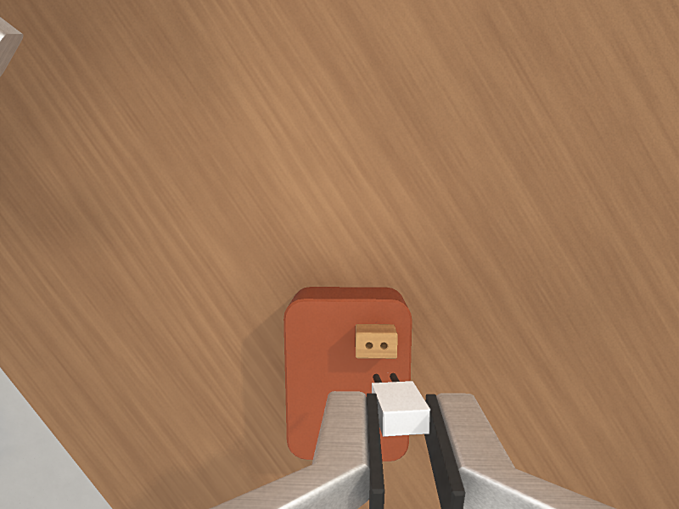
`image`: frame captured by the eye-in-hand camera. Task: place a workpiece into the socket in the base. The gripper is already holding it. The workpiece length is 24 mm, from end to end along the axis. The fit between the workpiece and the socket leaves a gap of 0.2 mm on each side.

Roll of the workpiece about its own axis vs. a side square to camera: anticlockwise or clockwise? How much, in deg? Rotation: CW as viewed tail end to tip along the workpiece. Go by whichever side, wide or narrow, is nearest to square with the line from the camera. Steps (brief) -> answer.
Across its tip, its midline runs from (372, 377) to (396, 376)
Square to the camera, that would run from (373, 381) to (395, 371)
So it's rolled about 25° clockwise
Answer: clockwise, 25°
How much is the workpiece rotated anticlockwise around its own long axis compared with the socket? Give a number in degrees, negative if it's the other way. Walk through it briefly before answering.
Across its tip, its midline runs from (372, 377) to (396, 376)
Matched to the socket, that would run from (372, 377) to (396, 376)
So it's rolled about 0°
Answer: 0
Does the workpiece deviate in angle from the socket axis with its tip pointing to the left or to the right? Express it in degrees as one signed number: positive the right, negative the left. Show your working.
Tip at (384, 376)
20 mm back along its center line: (402, 414)
If it were straight, that would be at (391, 415)
The difference has a component of 11.0 px to the right
At about 4.14 px/mm, that's 11.0 / 4.14 = 2.7 mm
Its tail end leans asin(2.7 / 20) = 8° that way, so its tip points to the left
Answer: -8
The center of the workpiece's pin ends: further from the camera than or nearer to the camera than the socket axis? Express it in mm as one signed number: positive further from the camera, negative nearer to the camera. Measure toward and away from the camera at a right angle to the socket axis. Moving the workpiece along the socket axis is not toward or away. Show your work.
Tip at (384, 376), socket at (376, 346)
Gap along the axis ≈ 17.5 mm
Pushed straight in, it lands at (380, 352)
Its miss has a component of 7.1 px further from the camera
Scale that way ≈ 2.79 px/mm
Offset = 7.1 / 2.79 = 2.5 mm
Answer: 2.5
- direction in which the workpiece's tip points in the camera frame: [-0.09, -0.13, 0.99]
